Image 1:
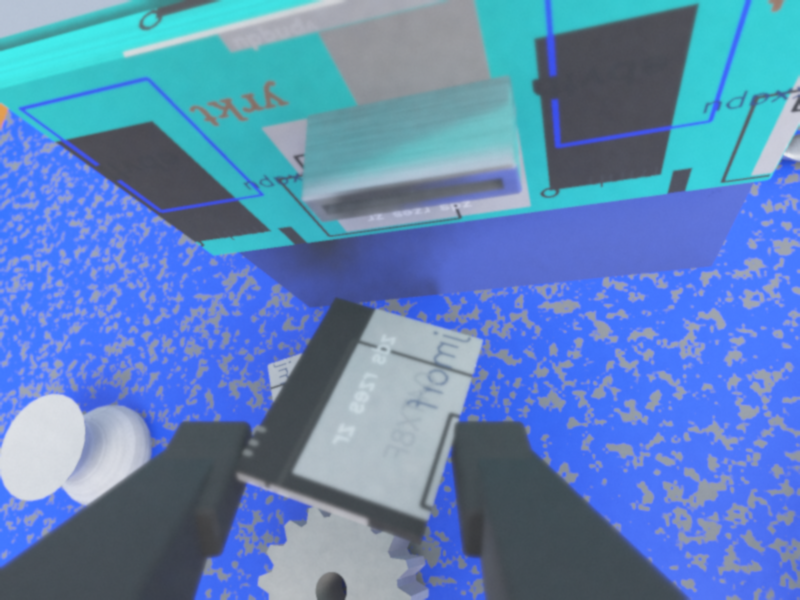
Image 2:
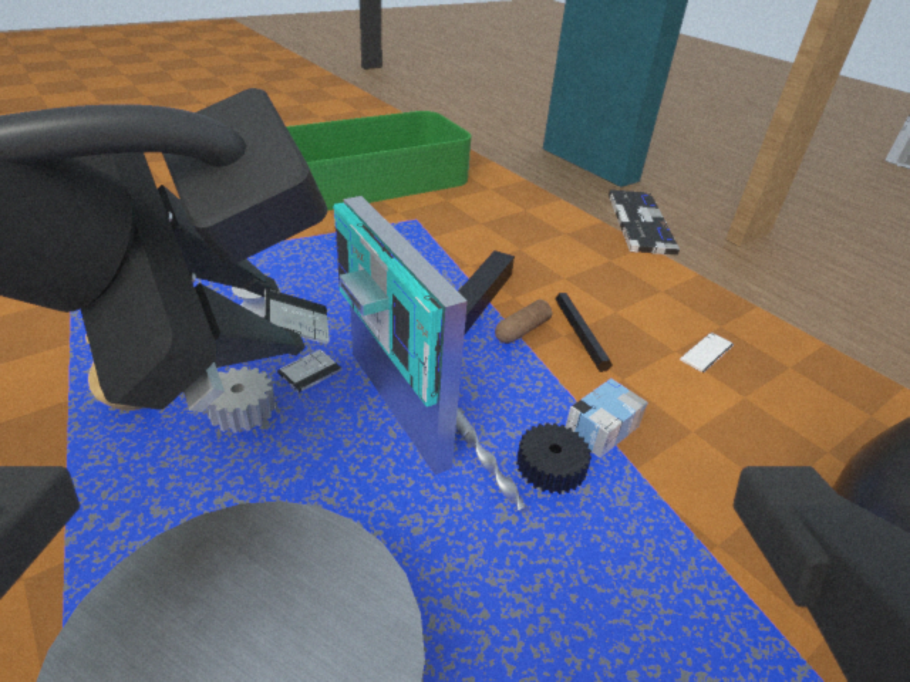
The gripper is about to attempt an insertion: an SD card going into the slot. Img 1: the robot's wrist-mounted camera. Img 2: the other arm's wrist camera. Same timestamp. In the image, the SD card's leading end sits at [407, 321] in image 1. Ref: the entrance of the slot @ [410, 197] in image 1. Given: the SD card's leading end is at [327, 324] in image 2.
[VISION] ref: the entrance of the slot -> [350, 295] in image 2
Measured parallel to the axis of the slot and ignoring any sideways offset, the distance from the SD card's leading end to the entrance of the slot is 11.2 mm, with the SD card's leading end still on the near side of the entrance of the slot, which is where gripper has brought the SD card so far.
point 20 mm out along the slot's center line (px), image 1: [410, 341]
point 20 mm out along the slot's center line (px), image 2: [310, 305]
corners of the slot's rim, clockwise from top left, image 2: [340, 280], [360, 306], [360, 311], [341, 285]
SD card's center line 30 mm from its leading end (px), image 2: [268, 308]
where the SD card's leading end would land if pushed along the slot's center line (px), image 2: [347, 318]
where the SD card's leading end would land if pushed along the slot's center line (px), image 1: [407, 256]

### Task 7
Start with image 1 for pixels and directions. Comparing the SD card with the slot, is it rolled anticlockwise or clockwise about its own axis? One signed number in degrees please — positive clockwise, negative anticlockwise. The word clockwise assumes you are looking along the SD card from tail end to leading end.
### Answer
17

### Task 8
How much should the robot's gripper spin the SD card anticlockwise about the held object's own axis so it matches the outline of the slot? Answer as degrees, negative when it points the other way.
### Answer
17

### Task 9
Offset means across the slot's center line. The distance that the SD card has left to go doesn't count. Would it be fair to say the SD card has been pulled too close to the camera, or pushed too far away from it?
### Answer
pushed

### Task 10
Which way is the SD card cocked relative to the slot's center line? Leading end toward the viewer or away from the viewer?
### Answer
away

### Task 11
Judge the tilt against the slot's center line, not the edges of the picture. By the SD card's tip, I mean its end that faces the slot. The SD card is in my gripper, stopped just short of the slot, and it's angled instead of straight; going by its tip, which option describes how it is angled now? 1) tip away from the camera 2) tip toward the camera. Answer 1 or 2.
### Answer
1

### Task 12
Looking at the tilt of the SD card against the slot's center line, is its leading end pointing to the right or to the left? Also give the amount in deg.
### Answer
right, 18 degrees

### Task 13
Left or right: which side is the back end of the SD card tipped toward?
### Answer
Left

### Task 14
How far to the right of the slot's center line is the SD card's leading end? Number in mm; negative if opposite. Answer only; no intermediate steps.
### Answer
-0.4
